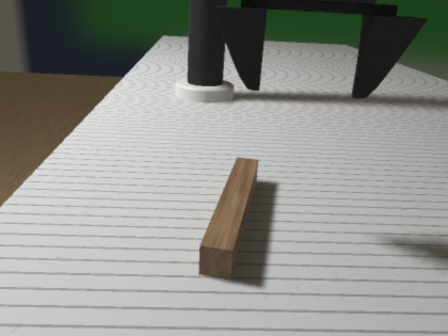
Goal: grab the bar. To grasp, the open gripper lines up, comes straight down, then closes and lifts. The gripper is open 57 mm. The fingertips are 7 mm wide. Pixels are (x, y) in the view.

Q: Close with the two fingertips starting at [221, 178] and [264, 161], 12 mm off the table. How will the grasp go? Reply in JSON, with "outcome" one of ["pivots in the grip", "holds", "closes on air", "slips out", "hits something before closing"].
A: {"outcome": "slips out"}
